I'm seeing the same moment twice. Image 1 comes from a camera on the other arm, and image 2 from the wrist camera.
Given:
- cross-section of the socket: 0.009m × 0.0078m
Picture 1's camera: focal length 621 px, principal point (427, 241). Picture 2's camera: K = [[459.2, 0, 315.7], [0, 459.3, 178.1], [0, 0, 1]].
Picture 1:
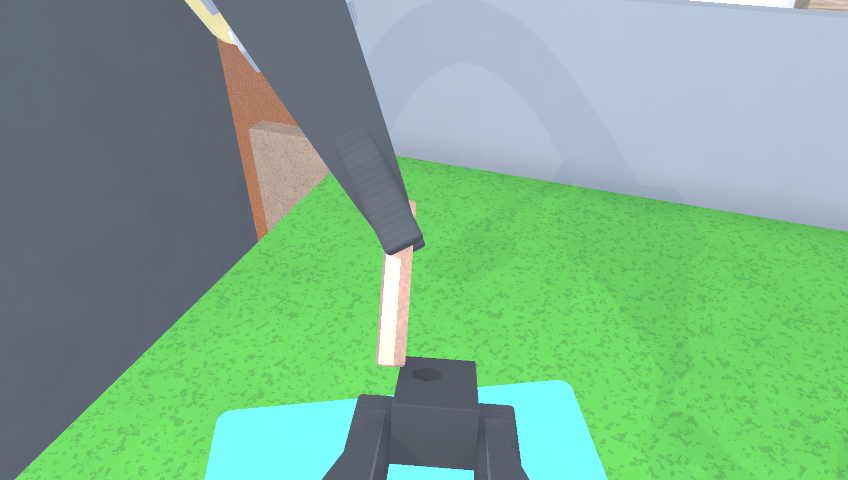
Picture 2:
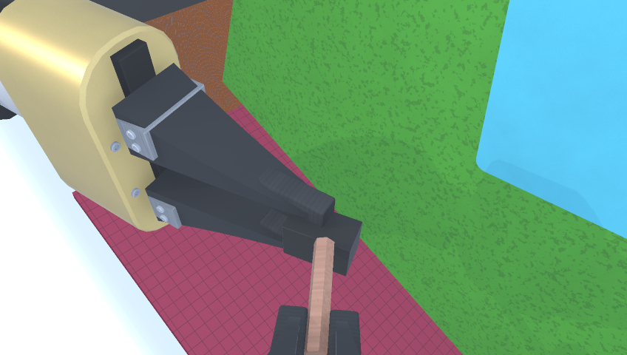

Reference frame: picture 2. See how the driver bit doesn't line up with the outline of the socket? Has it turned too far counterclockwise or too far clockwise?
counterclockwise
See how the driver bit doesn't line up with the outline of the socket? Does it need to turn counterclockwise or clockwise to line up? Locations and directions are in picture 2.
clockwise
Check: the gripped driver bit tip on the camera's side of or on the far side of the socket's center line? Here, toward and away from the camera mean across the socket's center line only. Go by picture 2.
camera's side
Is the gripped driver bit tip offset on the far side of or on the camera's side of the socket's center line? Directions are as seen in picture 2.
camera's side
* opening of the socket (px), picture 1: (426, 374)
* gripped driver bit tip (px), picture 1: (390, 365)
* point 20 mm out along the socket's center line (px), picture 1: (431, 303)
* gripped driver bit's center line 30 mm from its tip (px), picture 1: (397, 255)
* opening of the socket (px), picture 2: (322, 251)
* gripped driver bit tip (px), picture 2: (324, 241)
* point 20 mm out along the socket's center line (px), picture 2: (303, 291)
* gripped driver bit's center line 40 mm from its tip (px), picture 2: (316, 338)
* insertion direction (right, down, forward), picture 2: [0.38, -0.70, 0.60]
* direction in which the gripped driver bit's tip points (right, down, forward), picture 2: [0.08, -0.76, 0.65]
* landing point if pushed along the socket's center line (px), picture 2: (325, 239)
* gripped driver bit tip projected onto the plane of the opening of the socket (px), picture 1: (389, 369)
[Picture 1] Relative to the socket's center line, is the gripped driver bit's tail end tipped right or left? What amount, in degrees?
right, 0.6 deg
